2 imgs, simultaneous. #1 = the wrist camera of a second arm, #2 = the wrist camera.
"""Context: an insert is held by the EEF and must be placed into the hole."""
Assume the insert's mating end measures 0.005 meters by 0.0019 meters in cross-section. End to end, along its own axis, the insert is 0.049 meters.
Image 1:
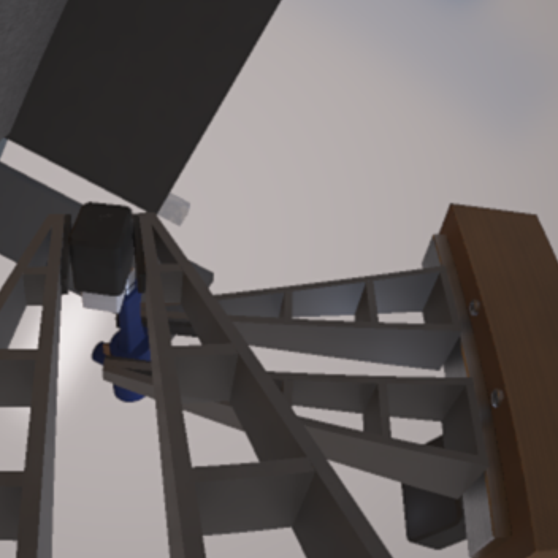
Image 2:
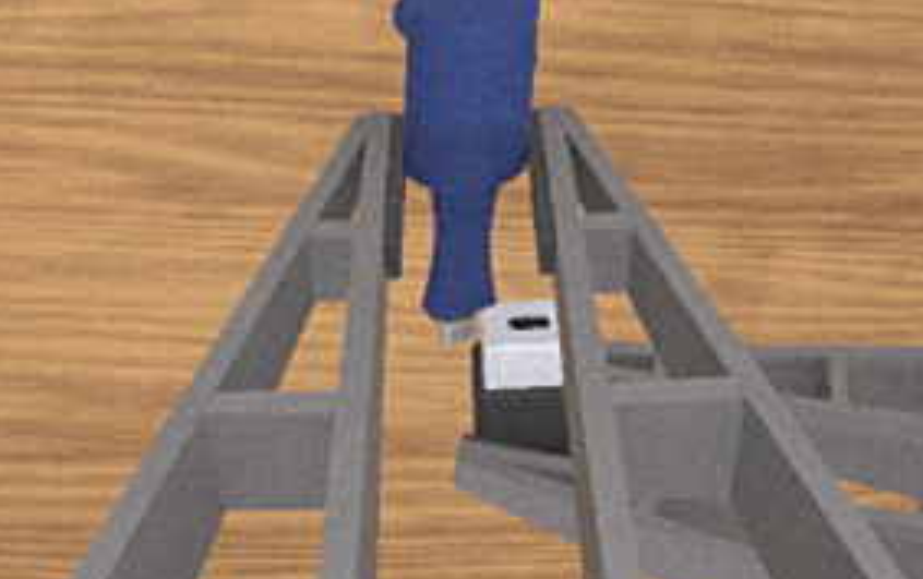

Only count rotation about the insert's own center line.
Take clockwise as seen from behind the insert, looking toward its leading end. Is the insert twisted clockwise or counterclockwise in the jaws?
Counterclockwise
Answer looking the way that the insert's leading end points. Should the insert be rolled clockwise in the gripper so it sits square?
Yes
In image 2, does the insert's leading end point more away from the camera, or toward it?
Away
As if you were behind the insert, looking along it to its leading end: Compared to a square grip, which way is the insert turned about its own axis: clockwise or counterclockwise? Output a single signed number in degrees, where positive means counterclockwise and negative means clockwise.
25
